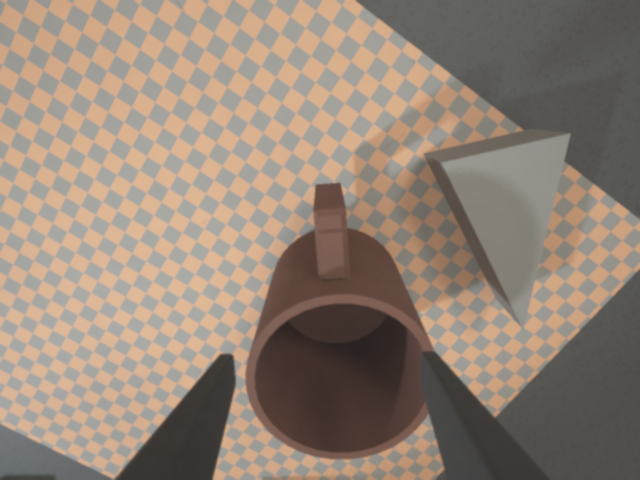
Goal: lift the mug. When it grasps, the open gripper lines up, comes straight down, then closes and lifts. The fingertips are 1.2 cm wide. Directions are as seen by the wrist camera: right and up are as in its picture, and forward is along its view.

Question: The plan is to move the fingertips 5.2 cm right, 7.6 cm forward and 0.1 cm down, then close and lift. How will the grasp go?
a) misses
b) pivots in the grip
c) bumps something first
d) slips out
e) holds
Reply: e

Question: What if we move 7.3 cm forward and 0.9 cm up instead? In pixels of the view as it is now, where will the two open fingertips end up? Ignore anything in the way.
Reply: [266, 300] and [382, 298]

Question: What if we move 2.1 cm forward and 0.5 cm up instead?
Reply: [247, 334] and [405, 332]
